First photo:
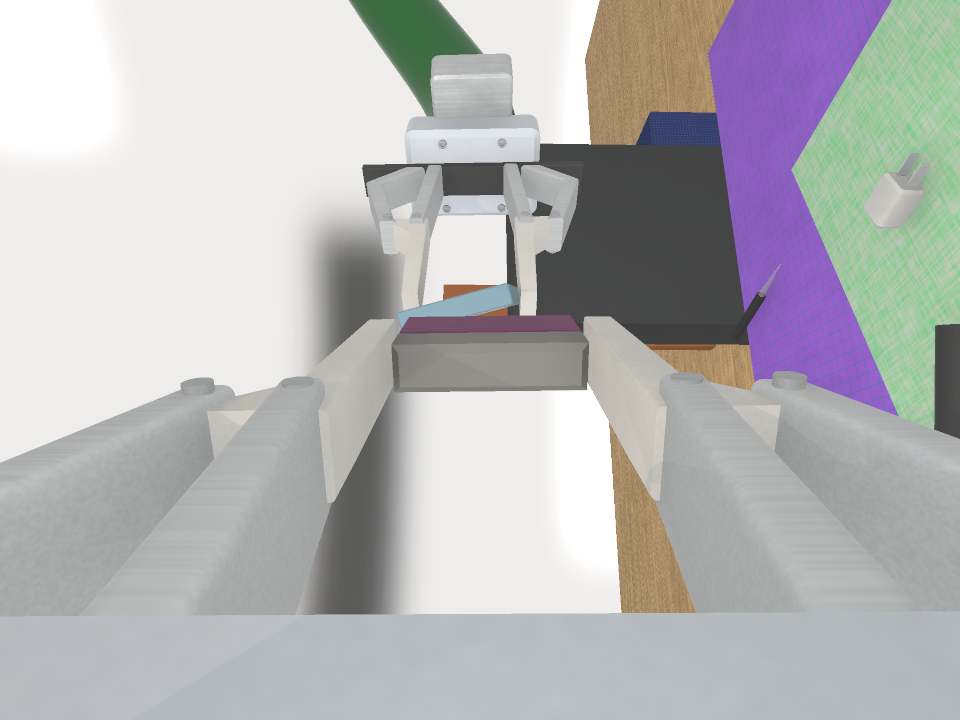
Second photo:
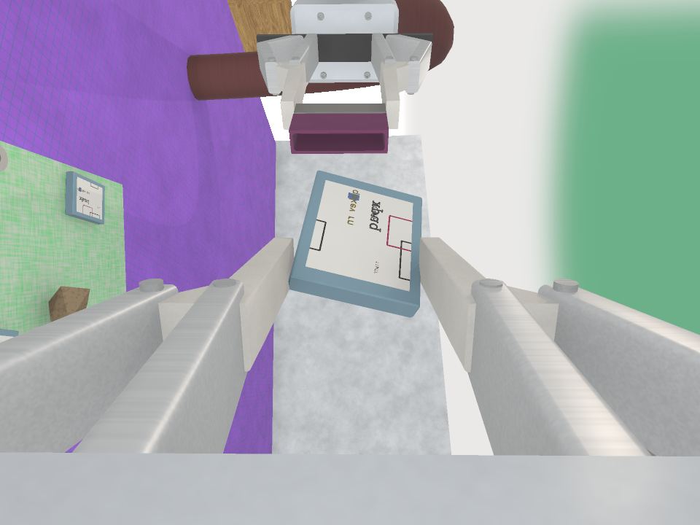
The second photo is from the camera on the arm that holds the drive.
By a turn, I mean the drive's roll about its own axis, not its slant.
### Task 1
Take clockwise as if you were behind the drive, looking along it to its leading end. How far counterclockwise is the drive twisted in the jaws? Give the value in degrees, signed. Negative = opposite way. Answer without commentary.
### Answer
-14.1
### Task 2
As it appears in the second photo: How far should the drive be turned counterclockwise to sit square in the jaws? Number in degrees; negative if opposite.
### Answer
14.1
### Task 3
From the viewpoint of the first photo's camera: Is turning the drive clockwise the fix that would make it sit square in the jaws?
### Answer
yes
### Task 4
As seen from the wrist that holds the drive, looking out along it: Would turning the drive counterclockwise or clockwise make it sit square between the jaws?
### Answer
counterclockwise
